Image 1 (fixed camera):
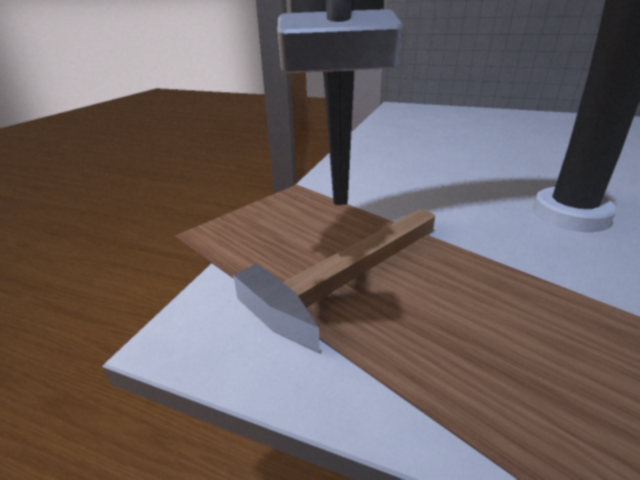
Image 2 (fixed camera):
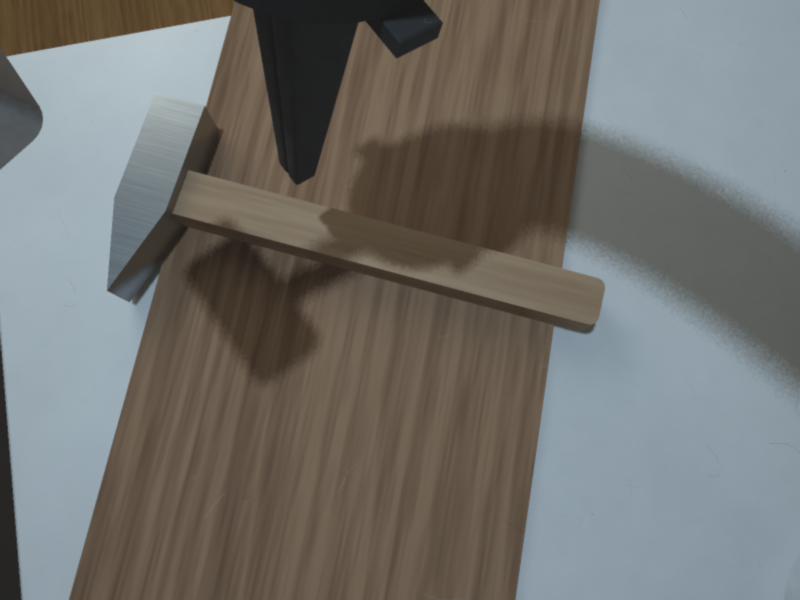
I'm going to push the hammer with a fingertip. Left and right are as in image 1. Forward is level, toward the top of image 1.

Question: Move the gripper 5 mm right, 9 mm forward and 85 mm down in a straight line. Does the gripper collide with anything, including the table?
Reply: Yes
